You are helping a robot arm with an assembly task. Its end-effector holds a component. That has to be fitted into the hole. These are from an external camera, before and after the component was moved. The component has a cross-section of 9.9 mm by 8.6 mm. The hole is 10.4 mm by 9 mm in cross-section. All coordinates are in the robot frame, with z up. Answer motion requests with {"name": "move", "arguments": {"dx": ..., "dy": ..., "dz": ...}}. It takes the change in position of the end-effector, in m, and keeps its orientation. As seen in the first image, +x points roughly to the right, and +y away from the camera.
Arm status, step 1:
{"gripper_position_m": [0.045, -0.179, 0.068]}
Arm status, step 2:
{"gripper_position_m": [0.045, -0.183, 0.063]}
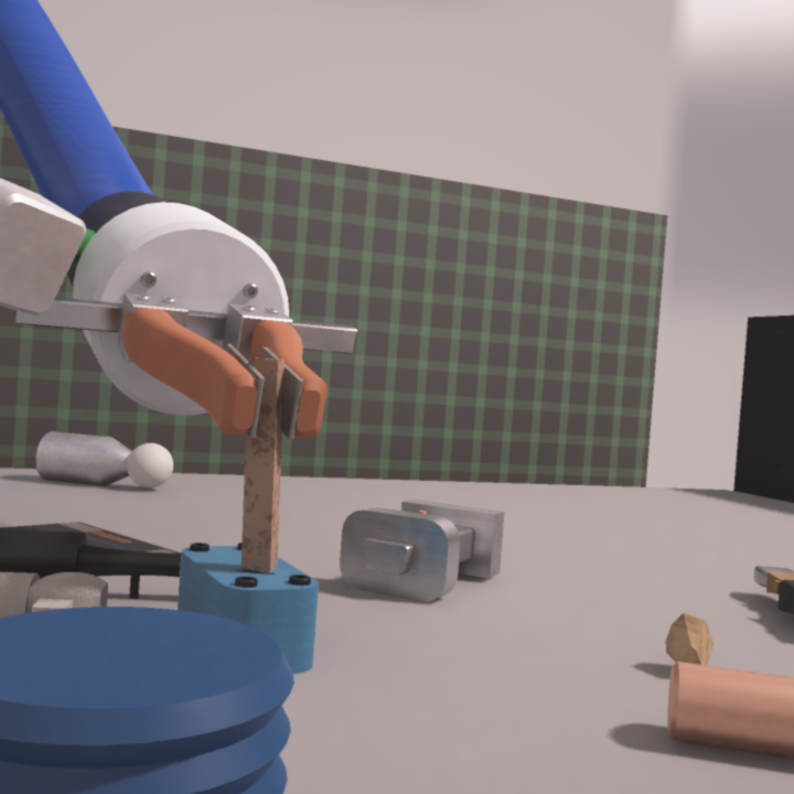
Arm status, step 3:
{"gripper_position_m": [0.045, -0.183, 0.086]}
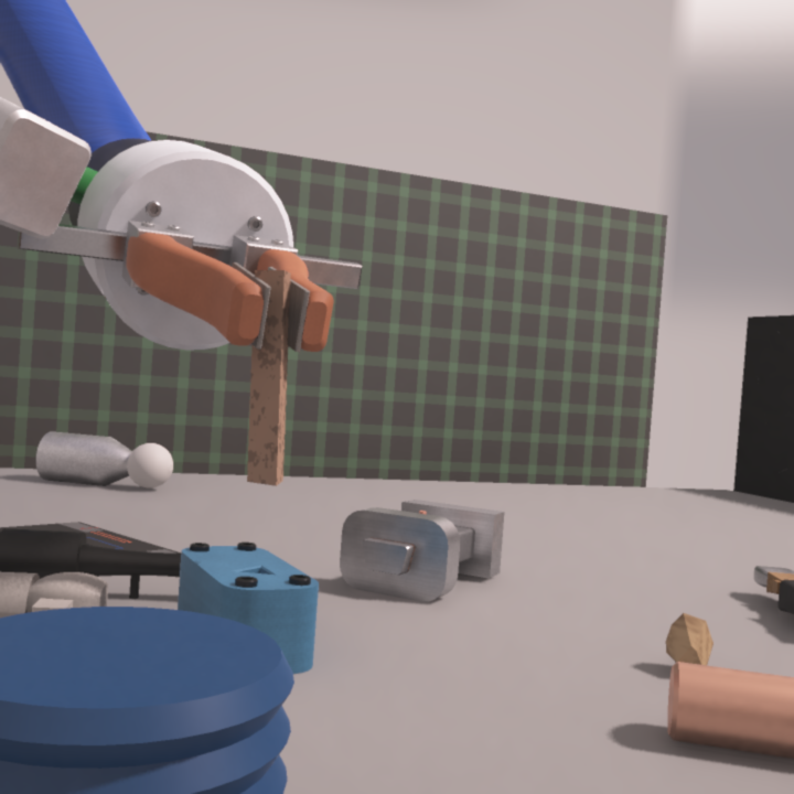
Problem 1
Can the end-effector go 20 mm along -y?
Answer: {"name": "move", "arguments": {"dx": 0.000, "dy": -0.020, "dz": 0.000}}

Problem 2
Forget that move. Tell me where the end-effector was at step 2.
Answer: [0.045, -0.183, 0.063]

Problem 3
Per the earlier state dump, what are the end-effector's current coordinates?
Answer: [0.045, -0.183, 0.086]
